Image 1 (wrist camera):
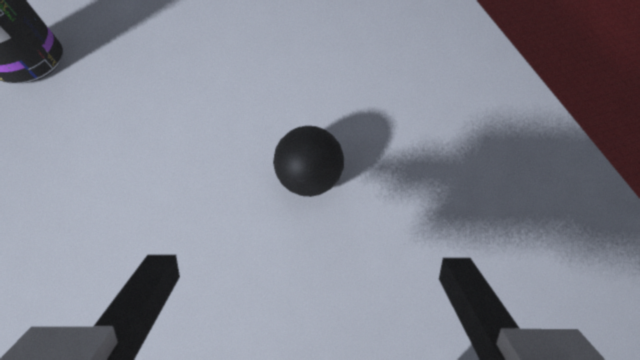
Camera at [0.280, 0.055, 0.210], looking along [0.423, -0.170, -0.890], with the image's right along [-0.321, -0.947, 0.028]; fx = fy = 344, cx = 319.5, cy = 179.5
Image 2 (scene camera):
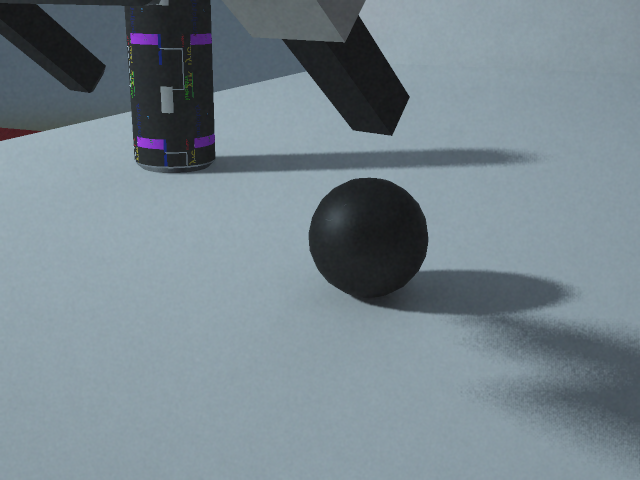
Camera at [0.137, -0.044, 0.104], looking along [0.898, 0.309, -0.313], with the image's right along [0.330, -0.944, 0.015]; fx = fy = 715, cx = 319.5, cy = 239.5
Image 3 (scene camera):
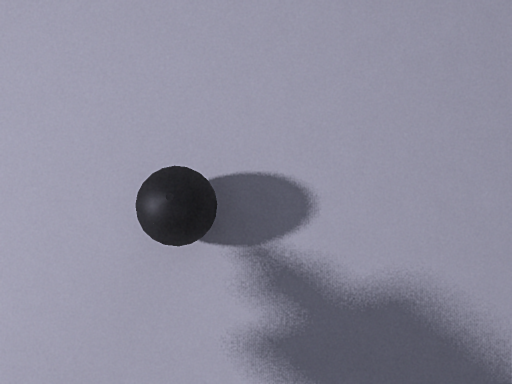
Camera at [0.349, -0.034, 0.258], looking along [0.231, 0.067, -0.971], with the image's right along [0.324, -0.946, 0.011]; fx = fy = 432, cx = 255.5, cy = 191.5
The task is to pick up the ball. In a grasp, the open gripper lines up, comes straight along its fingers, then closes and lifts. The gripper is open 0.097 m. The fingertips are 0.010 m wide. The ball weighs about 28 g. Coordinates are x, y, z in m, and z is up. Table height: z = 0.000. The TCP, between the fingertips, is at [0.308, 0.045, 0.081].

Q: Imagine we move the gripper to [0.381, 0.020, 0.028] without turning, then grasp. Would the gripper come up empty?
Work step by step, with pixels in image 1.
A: Open fingertips: [233, 158] and [391, 160]
Their height above the table: 0.028 m
Way in: clear.
The fingers overlap it by 0.017 m from their tips.
Width at the pads: 0.041 m
Once gripped, the pads press on it about 20° from head-on.
Weight: about 28 g
Center of mass: [308, 161]
The pads can hold that.
Answer: No.

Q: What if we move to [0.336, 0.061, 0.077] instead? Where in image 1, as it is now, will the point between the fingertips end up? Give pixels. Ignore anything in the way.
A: [252, 215]

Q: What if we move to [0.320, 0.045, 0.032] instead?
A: [303, 265]

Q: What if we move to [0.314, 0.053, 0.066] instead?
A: [289, 265]

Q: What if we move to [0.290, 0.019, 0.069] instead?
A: [388, 295]
